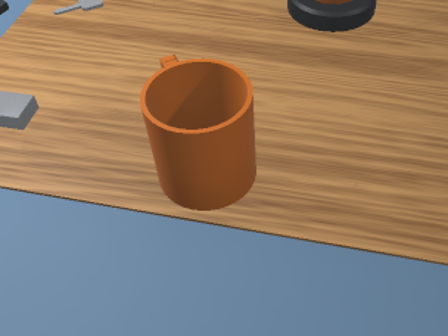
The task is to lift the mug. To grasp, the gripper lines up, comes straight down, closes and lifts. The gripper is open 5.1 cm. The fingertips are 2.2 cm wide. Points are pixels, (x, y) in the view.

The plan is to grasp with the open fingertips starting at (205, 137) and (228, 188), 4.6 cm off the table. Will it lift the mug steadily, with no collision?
Yes.
